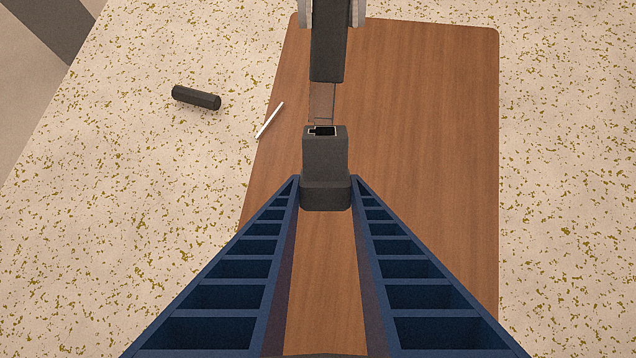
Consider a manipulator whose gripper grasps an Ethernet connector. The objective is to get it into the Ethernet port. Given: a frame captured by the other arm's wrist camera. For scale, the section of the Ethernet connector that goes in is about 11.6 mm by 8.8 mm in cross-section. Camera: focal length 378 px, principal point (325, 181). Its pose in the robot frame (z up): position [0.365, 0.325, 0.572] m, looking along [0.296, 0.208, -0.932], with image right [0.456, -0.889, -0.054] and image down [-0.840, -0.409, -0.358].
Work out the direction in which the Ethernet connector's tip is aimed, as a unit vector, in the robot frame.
[-0.68, -0.23, -0.70]

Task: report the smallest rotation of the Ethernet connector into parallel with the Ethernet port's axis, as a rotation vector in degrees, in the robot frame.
[-2, -1, 3]

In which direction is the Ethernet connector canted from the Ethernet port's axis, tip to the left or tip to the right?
left

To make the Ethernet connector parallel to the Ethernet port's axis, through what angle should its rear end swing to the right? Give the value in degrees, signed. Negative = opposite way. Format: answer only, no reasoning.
-4

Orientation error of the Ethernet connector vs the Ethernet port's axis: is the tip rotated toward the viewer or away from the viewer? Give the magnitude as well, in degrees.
0°

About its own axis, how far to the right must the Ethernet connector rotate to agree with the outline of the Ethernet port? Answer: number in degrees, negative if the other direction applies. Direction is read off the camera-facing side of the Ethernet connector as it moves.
-1

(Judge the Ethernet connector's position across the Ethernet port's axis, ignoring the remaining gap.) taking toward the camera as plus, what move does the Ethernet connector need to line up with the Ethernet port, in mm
+3.8 mm

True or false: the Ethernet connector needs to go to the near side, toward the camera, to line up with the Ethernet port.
True
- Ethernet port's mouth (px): (325, 131)
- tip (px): (323, 121)
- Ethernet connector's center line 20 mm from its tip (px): (326, 64)
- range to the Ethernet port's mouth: 13.7 cm
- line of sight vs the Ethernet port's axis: 74°
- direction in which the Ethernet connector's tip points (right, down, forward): [-0.06, 0.91, 0.41]
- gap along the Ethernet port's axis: 2.5 mm
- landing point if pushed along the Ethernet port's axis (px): (323, 128)
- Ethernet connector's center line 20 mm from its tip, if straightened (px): (323, 64)
